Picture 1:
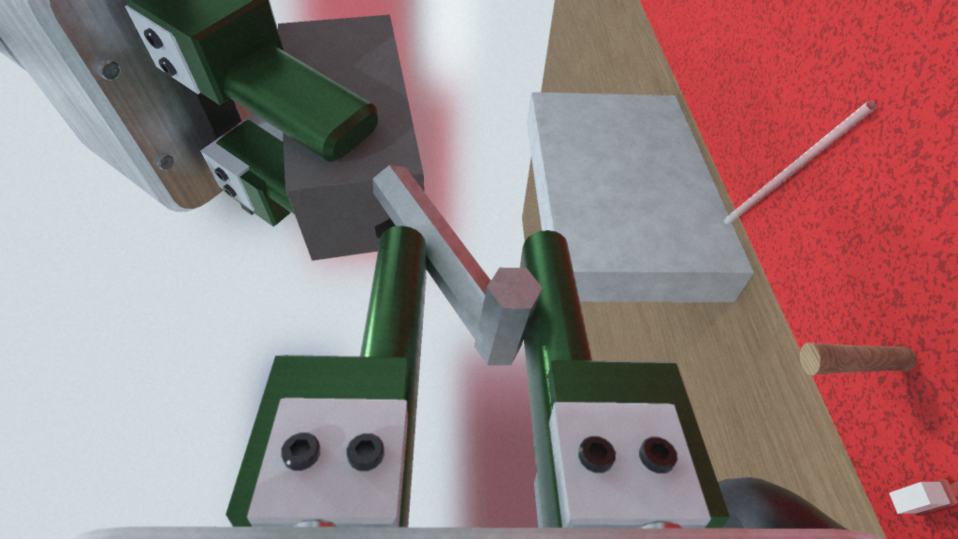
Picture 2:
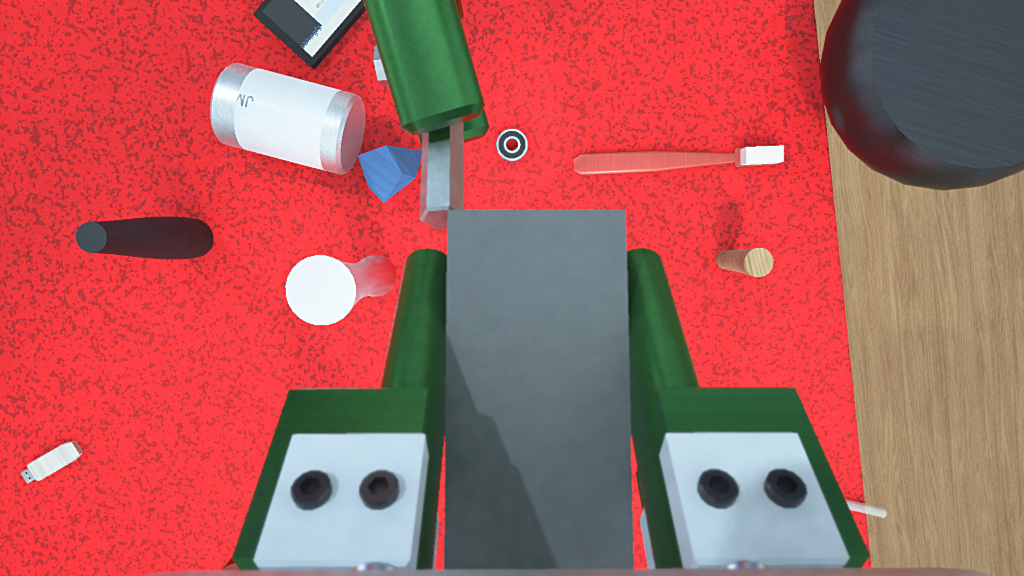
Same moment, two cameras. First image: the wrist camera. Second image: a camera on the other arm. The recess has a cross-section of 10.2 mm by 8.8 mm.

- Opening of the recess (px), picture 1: (392, 229)
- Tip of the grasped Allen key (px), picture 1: (388, 178)
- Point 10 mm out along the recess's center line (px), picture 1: (397, 261)
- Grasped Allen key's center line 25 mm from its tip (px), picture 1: (445, 257)
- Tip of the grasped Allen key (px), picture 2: (441, 219)
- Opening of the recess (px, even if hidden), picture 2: (559, 235)
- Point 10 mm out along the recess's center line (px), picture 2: (558, 187)
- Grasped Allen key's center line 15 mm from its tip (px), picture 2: (442, 161)
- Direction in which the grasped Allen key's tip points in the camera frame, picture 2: [0.04, 0.89, -0.45]
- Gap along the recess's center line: 3 mm
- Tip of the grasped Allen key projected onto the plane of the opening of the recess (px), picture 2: (441, 235)
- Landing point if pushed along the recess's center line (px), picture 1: (386, 167)
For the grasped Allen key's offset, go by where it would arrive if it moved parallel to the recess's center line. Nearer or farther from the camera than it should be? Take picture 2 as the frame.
farther
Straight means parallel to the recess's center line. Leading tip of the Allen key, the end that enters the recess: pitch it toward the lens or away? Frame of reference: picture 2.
Away
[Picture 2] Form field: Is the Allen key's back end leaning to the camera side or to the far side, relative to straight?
The back end leans 20.5° to the far side.
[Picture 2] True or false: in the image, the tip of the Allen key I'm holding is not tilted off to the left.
True
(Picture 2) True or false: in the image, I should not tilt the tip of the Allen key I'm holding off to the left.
False
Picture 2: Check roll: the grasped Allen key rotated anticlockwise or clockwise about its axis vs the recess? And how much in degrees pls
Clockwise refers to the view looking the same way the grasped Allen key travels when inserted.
Clockwise, 4.8°
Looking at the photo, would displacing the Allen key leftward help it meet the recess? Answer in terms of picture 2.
No
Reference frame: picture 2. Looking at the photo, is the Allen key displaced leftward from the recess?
Yes
